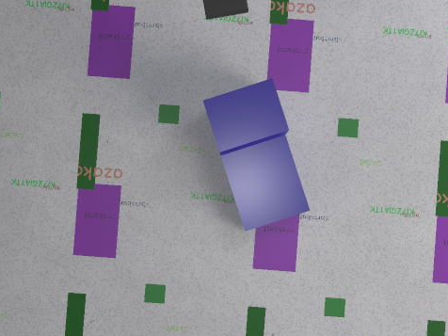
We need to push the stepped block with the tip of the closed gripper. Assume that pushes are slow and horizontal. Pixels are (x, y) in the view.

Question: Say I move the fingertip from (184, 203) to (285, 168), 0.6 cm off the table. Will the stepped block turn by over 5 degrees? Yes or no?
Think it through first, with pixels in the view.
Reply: In the view, it goes mostly right.
The center of mass is at (252, 142).
The push's line passes below the center of mass.
Pushing right, below the center of mass, turns it counterclockwise.
Answer: Yes
